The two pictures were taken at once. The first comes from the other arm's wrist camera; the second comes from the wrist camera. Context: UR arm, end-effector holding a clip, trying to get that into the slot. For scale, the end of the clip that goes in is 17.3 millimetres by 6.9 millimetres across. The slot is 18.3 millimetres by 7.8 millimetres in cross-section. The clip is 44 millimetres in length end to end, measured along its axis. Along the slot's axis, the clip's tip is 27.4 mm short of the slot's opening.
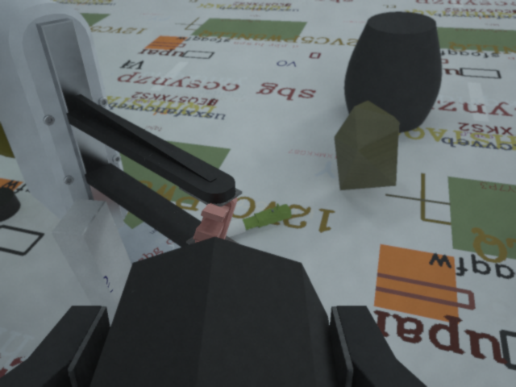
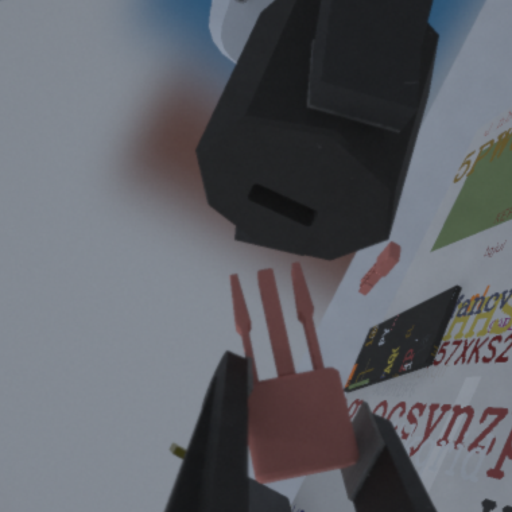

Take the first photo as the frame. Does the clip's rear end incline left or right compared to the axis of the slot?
right

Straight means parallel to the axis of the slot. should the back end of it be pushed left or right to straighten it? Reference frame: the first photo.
left

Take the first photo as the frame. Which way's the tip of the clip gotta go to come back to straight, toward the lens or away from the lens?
Away

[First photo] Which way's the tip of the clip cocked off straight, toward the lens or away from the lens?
Toward

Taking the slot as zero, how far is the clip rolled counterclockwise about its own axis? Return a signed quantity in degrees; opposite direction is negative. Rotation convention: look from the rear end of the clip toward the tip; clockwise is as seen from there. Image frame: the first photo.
18

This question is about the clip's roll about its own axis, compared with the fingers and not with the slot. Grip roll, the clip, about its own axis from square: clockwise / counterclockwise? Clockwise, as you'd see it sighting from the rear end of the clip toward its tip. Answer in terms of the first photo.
counterclockwise

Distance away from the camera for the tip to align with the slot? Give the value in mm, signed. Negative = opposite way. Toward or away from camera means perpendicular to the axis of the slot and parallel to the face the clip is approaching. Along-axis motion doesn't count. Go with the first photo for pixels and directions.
-1.7

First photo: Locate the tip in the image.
(204, 237)

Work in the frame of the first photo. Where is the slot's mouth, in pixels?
(238, 309)

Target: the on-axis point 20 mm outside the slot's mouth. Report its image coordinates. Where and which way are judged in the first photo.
(240, 254)

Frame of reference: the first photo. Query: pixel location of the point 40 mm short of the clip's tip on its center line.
(218, 217)

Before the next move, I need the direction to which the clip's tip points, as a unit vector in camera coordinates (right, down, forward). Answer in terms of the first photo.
[-0.01, 0.09, -1.00]

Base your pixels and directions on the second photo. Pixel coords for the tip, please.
(264, 274)

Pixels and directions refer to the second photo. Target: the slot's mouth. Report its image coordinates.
(282, 205)

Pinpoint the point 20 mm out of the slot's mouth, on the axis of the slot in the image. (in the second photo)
(259, 268)

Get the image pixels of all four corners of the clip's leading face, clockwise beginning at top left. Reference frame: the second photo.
(229, 274), (299, 261), (298, 273), (231, 286)

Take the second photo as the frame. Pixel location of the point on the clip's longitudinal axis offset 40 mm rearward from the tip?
(303, 452)

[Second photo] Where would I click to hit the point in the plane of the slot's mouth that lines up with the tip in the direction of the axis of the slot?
(298, 181)

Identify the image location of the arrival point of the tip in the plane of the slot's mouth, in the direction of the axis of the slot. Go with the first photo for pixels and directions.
(193, 310)
